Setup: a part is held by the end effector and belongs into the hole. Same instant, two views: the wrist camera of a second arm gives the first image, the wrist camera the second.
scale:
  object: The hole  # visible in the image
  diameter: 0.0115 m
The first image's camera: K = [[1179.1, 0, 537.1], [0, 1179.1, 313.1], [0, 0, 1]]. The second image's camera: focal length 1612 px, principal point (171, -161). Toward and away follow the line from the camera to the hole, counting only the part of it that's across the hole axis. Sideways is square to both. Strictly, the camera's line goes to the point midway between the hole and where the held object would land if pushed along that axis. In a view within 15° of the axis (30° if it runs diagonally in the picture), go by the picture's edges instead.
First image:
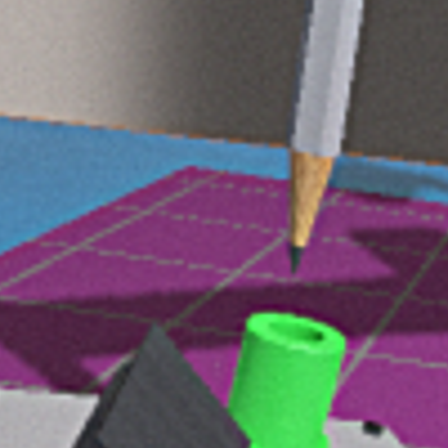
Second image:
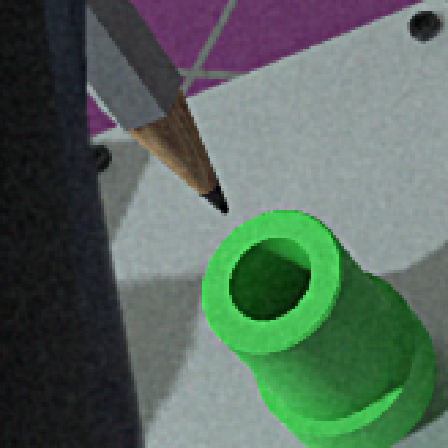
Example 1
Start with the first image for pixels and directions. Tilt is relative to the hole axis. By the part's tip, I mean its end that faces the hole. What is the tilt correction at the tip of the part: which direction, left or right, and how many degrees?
Left, 5°
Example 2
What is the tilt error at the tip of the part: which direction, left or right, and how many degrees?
Right, 5°
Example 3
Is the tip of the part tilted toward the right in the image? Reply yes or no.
yes
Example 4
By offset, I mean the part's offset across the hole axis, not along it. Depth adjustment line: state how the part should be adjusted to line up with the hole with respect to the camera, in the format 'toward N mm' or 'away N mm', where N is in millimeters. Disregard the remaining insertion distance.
away 1.6 mm
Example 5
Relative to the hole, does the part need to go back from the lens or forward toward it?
Back from the lens, 1.6 mm.
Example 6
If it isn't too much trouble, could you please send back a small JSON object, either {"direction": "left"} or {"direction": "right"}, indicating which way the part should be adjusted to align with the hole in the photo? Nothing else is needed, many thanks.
{"direction": "right"}
